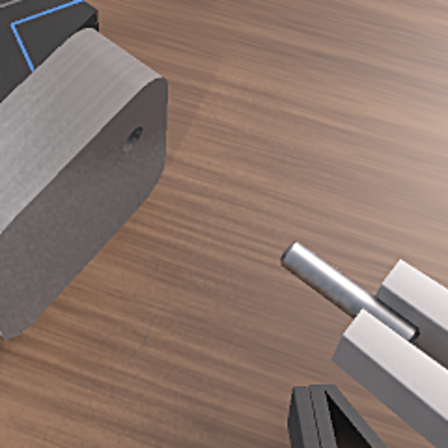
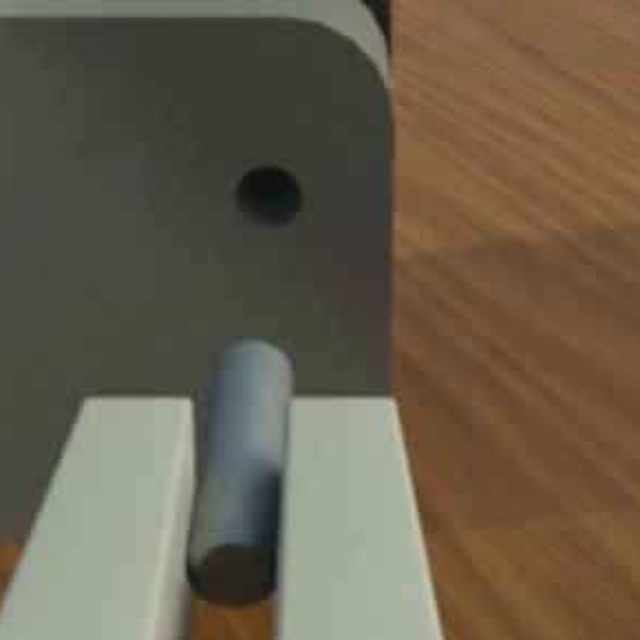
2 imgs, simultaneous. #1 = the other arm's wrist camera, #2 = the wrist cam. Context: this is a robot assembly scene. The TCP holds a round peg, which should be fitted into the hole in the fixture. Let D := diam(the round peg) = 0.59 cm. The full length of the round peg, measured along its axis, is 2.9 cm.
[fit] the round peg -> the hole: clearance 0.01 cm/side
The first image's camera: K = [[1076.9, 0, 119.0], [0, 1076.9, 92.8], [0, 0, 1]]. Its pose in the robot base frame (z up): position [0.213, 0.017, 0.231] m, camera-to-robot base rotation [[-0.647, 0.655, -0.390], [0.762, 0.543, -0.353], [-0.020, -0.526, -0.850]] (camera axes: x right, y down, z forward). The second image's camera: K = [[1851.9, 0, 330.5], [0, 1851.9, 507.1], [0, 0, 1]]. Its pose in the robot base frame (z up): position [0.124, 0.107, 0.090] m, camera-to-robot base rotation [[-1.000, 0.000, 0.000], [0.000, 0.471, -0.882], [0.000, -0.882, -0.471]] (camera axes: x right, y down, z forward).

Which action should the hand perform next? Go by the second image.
It's lined up and straight, so slide it straight in.
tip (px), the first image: (286, 250)
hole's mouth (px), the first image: (133, 138)
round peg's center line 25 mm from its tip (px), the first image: (395, 330)
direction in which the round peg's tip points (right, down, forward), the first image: [-0.76, -0.54, 0.35]
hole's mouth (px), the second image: (268, 198)
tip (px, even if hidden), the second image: (252, 373)
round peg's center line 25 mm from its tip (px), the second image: (236, 542)
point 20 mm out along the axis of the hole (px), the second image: (261, 277)
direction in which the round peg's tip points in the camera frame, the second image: [0.00, -0.47, 0.88]
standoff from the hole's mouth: 39.2 mm
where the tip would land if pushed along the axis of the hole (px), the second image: (268, 198)
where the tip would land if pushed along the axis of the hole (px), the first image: (133, 139)
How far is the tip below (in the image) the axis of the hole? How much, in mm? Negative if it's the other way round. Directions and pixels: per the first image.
0.0
